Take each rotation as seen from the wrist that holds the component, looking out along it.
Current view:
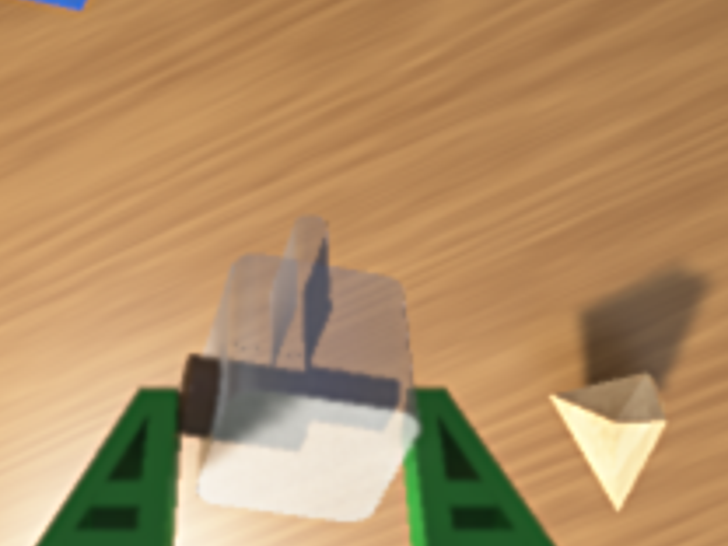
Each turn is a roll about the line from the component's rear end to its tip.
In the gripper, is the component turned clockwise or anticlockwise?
Clockwise
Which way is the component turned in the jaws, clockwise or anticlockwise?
Clockwise
